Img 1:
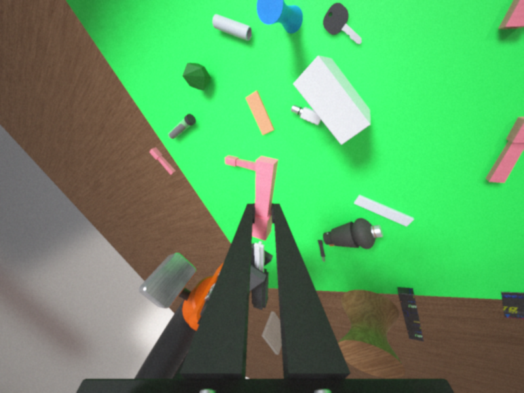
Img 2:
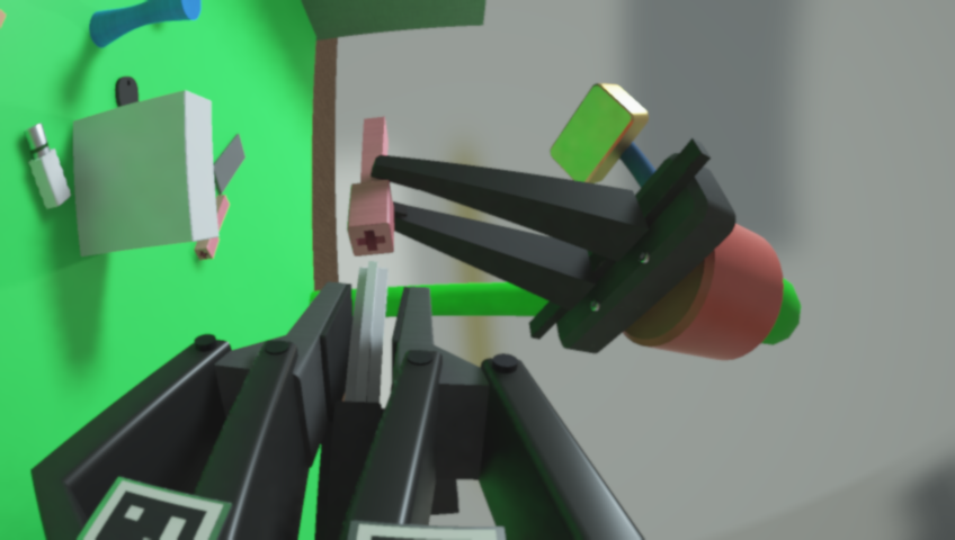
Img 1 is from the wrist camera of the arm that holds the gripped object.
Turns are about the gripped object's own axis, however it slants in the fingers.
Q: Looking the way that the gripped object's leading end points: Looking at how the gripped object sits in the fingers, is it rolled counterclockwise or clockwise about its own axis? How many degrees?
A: Clockwise, 24°
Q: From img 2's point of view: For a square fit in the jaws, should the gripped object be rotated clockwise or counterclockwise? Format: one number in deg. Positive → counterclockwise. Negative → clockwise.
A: -24
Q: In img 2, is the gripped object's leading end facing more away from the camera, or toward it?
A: Toward
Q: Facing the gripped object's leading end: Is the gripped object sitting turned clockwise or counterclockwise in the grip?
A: Counterclockwise
